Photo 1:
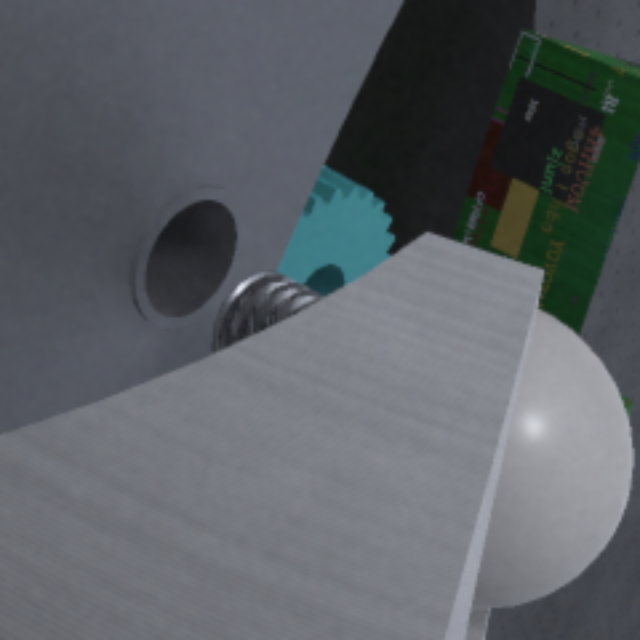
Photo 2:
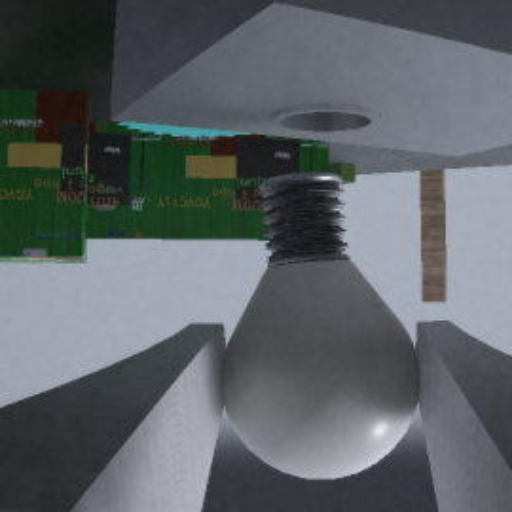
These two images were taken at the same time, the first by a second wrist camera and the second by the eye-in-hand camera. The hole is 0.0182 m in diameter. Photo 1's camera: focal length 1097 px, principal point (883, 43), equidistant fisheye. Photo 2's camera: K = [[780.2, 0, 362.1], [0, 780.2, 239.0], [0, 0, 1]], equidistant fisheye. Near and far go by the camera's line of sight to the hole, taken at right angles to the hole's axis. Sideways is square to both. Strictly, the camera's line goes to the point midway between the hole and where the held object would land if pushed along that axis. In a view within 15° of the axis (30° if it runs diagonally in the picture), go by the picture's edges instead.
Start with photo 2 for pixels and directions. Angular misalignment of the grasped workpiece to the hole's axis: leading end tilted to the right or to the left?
left
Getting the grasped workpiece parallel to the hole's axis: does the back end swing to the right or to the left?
left
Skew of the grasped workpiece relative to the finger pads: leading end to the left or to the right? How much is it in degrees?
left, 5°
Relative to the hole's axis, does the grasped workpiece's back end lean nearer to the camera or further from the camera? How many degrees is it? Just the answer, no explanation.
nearer, 3°
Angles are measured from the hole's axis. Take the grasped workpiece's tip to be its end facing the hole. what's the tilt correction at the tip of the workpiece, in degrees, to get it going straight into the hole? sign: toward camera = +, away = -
+3°
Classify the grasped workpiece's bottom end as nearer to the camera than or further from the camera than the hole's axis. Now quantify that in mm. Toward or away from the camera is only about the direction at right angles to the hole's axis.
further, 1.2 mm
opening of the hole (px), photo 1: (192, 259)
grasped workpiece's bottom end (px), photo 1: (252, 324)
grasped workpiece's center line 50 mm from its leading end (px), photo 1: (547, 487)
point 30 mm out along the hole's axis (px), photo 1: (348, 361)
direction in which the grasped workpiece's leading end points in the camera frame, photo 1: [-0.93, -0.27, 0.25]
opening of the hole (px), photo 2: (325, 122)
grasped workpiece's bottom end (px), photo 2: (300, 180)
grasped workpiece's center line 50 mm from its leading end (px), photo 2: (326, 434)
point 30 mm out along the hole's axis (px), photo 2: (326, 273)
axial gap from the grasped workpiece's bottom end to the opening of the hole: 11.5 mm
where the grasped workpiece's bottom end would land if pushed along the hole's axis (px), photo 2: (300, 123)
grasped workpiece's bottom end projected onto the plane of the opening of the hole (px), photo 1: (197, 286)
